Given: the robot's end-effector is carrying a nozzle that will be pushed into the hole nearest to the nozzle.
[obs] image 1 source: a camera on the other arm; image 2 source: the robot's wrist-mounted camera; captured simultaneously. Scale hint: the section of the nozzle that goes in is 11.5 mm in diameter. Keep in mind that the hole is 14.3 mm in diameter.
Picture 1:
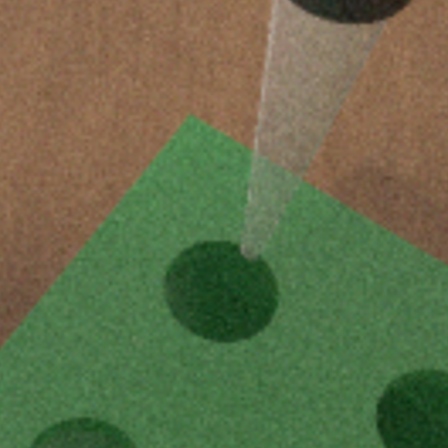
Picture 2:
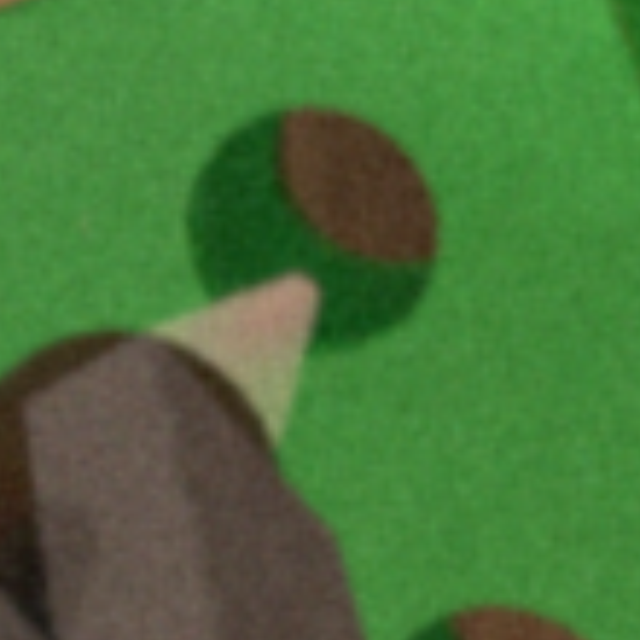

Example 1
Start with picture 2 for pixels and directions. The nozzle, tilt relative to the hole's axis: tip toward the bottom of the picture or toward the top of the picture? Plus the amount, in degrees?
Down, 1.2°
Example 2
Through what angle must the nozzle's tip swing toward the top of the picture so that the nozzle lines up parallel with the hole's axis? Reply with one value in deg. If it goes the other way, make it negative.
+1.2
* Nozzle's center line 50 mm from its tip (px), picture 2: (116, 495)
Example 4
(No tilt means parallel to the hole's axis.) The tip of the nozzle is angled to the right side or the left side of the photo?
It is angled to the left side.
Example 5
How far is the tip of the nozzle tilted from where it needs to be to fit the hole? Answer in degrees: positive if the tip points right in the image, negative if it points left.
-1.6°
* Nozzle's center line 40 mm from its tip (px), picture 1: (322, 30)
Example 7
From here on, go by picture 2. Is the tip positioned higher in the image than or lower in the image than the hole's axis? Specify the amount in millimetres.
Lower, 1.6 mm
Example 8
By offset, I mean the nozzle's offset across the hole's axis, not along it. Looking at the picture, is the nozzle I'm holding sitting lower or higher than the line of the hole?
lower
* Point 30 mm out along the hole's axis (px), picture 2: (204, 335)
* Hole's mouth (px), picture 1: (221, 290)
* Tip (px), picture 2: (295, 296)
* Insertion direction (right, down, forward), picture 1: [-0.03, 0.49, 0.87]
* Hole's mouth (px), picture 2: (311, 231)
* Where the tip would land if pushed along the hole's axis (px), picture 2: (331, 260)
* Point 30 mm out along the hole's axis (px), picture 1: (261, 157)
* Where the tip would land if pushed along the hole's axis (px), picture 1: (236, 295)
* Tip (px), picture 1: (250, 251)
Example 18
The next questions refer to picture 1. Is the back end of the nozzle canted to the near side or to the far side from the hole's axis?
Far side
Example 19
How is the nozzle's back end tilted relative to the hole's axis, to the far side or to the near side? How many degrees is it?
Far side, 2.0°
